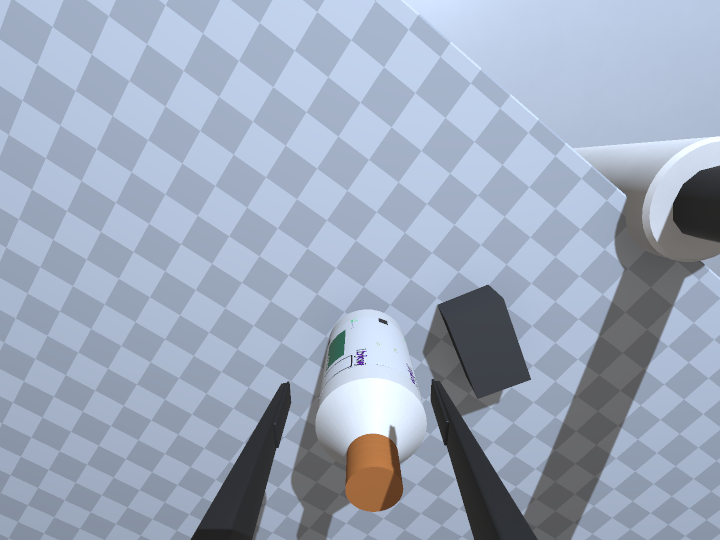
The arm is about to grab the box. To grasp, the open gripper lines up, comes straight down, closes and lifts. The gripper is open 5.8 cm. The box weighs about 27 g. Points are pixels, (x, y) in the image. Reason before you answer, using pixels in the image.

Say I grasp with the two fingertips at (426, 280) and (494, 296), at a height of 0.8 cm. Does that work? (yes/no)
Way in: a finger hits the box at (506, 307).
Answer: no
